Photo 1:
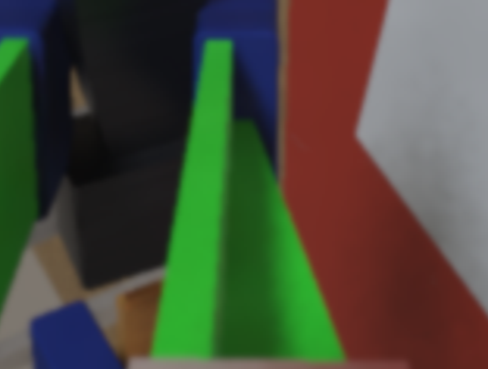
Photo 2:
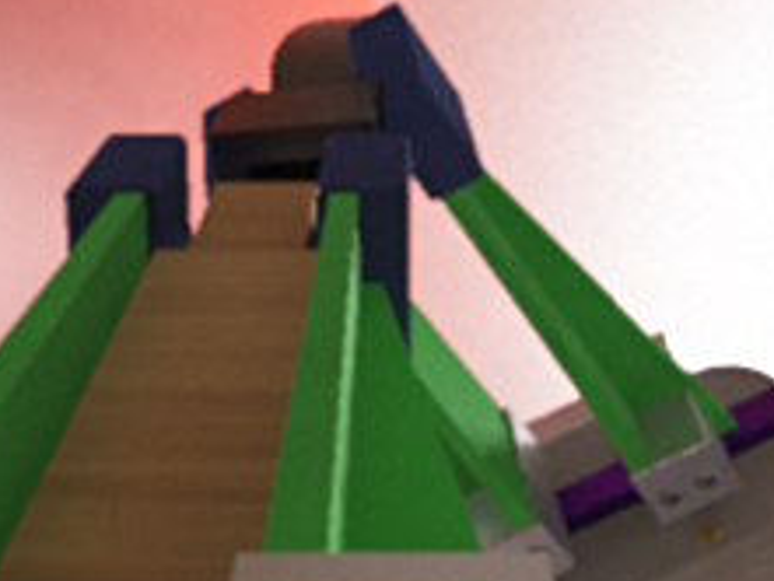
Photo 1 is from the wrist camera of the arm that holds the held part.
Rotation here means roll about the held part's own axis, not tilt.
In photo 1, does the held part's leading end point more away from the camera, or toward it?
away

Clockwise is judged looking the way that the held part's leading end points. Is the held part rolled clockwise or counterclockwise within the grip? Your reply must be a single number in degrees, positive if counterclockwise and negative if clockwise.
24.8
